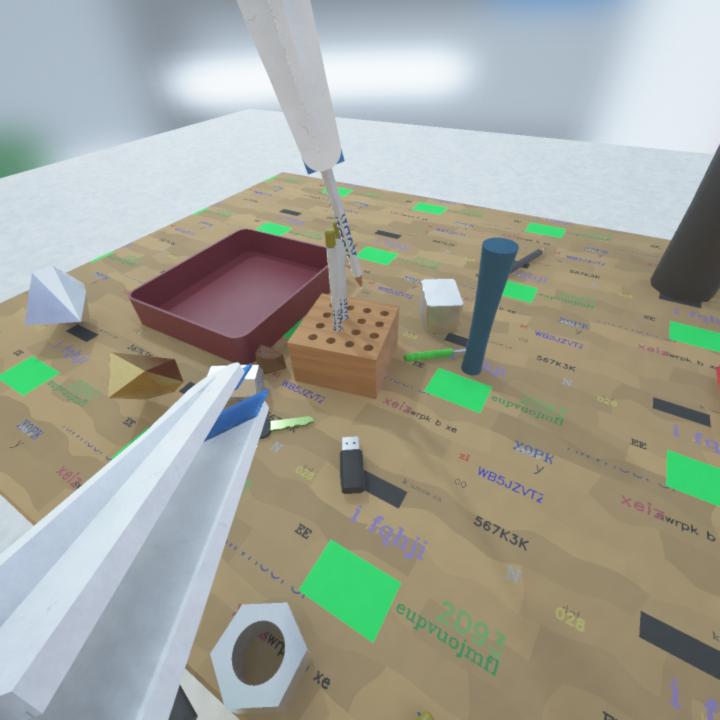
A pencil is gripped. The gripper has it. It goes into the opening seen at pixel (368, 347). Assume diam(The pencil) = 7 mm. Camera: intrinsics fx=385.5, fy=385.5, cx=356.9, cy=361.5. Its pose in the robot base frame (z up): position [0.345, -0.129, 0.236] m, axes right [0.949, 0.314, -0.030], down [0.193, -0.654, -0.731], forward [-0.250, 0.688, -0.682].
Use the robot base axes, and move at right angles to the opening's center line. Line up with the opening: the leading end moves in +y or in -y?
-y

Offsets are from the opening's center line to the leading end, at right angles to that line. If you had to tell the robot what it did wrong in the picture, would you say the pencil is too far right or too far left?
I'd say it's too far left.

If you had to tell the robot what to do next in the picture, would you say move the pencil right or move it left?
I'd say move it right.

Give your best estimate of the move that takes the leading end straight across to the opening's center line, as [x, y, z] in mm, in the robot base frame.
[5.0, -3.2, 0.0]

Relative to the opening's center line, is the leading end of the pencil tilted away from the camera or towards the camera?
Away

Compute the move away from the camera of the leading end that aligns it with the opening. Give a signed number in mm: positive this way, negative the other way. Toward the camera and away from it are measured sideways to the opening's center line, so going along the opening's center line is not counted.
-5

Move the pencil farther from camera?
No

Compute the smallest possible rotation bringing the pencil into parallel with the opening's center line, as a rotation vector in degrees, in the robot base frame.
[-10, 10, 0]

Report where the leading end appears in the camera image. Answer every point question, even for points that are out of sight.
(362, 289)

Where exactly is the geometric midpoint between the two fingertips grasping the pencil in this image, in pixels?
(325, 165)

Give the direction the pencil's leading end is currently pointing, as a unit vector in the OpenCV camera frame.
[0.24, 0.63, 0.74]

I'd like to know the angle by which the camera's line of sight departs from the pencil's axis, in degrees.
52

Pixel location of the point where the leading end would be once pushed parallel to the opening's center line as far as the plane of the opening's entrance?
(363, 344)

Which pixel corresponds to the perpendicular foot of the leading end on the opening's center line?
(367, 292)

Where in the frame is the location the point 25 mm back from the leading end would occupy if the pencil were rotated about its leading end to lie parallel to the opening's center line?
(361, 255)

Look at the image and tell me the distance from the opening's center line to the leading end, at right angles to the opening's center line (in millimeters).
6
